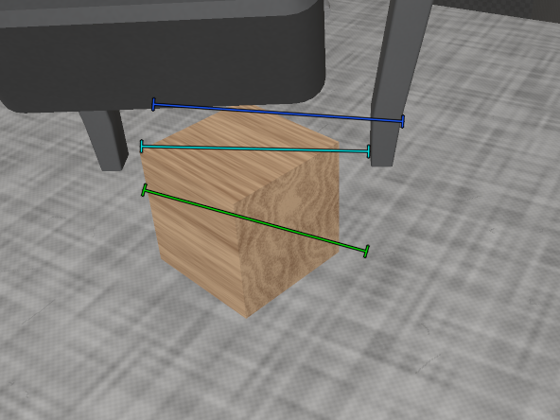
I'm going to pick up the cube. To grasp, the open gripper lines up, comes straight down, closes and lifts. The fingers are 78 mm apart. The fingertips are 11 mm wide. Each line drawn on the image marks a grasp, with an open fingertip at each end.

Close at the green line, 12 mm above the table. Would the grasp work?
Yes
